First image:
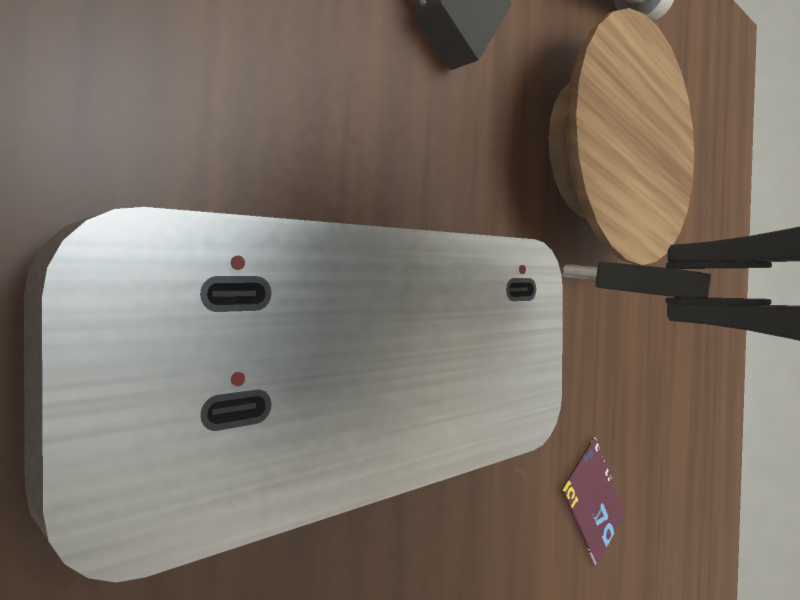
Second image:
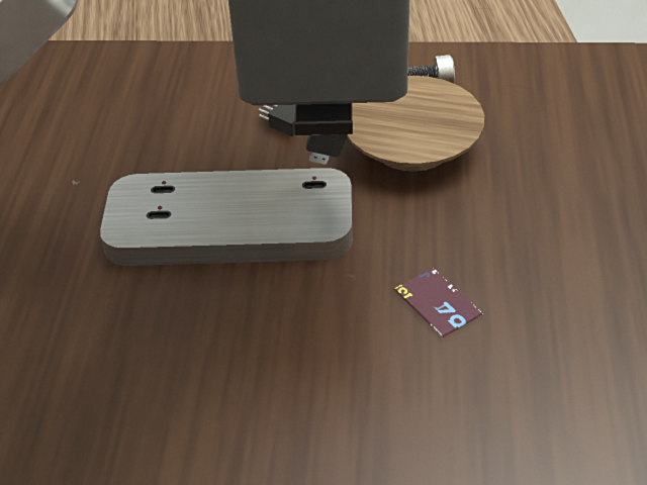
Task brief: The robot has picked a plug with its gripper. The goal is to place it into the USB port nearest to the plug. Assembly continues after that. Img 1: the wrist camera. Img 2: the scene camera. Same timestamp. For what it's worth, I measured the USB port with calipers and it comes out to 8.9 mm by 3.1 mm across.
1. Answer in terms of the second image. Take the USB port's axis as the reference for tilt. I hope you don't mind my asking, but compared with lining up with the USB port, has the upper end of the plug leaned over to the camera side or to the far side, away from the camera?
Camera side
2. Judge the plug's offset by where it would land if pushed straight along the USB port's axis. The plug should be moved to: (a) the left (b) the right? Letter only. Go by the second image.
a
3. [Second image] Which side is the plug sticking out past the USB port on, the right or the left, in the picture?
right
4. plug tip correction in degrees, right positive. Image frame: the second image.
19
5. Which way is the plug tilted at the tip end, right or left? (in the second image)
Left
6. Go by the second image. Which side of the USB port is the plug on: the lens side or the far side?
the far side
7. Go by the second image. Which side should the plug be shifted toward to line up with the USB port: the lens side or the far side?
the lens side
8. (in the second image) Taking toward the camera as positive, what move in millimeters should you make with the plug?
4.0 mm
